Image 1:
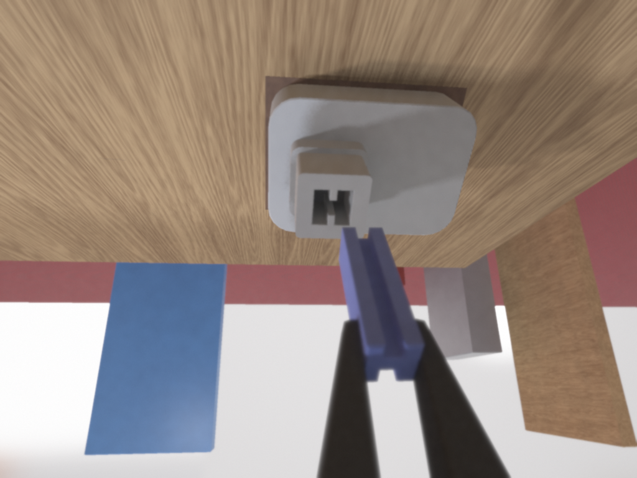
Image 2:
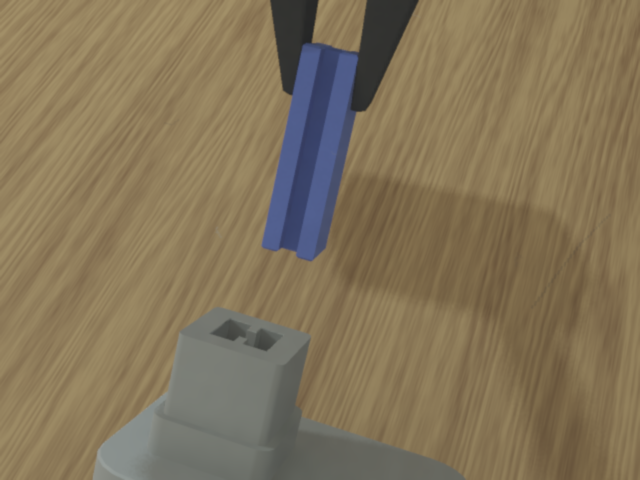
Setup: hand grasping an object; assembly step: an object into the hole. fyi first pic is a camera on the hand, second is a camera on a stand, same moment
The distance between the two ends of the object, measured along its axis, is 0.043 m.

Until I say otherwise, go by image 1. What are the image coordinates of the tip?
[359, 243]
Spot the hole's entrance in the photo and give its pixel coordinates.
[332, 208]
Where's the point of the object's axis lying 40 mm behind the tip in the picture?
[388, 355]
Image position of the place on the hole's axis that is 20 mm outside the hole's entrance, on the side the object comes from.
[339, 240]
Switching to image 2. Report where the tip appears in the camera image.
[293, 249]
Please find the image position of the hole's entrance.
[248, 334]
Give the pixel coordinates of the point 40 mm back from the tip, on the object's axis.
[334, 61]
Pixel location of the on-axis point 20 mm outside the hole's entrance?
[267, 247]
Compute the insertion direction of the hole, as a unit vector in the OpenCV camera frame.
[-0.22, 0.95, 0.23]
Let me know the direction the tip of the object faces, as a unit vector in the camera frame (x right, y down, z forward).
[-0.21, 0.94, 0.26]
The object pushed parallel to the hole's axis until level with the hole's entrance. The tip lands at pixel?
[272, 341]
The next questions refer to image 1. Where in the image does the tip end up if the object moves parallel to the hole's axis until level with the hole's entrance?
[350, 208]
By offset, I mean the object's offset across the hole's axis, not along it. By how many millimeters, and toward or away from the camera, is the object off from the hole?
1.7 mm away from the camera.
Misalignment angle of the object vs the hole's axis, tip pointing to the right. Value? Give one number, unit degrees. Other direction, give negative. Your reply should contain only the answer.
0.6
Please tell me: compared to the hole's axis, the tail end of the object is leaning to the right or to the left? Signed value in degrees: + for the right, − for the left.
-0.6
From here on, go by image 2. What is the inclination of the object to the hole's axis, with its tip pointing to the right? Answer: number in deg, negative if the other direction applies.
0.5
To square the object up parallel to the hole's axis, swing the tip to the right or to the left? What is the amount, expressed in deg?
Left, 0.5°
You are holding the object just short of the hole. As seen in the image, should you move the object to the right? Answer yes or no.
No
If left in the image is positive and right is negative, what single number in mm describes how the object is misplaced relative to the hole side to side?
-5.6 mm
